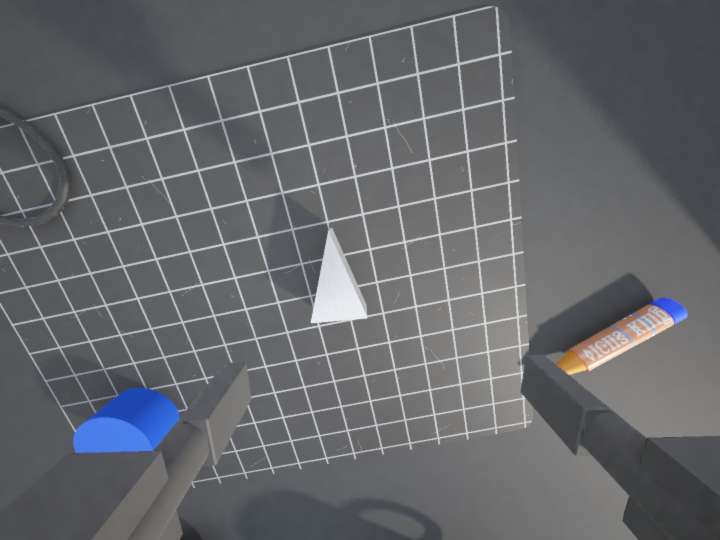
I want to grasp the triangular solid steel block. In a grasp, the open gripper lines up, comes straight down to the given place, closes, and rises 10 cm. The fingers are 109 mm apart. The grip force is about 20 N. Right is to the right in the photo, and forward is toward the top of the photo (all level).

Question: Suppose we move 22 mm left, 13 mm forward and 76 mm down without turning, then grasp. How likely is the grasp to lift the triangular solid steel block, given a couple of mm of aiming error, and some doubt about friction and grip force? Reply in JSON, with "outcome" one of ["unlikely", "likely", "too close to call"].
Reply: {"outcome": "likely"}
